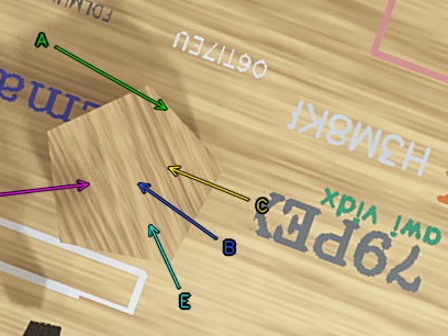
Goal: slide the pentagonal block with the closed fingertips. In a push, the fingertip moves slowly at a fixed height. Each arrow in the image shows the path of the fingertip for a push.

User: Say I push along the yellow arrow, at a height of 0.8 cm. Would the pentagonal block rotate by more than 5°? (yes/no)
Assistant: yes
